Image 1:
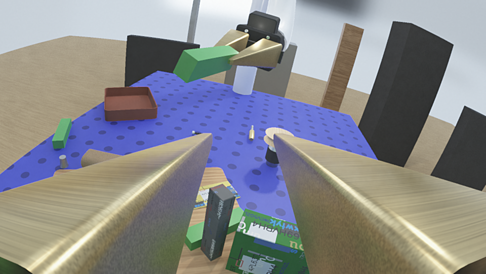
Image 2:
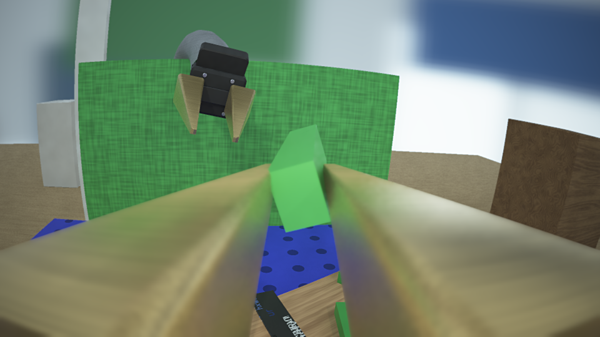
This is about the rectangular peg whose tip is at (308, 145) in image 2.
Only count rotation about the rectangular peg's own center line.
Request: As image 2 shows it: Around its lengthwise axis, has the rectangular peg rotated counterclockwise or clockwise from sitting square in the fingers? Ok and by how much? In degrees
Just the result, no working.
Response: Counterclockwise, 16.6°
